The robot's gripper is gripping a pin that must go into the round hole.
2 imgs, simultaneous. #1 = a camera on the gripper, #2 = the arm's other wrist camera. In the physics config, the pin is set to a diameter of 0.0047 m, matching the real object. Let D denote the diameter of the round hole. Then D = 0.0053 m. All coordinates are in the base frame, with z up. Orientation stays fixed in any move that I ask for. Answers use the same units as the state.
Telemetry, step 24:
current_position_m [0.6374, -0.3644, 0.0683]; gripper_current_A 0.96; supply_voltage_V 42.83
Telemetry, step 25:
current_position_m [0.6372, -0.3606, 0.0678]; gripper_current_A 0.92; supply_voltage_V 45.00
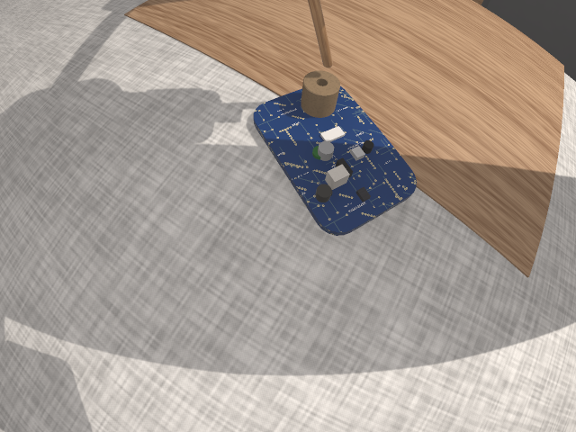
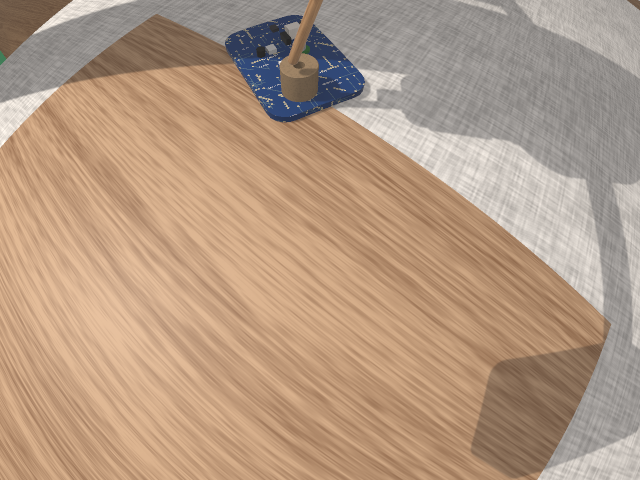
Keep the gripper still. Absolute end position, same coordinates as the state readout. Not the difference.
[0.6372, -0.3606, 0.0678]
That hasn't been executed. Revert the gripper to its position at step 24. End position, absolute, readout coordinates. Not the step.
[0.6374, -0.3644, 0.0683]
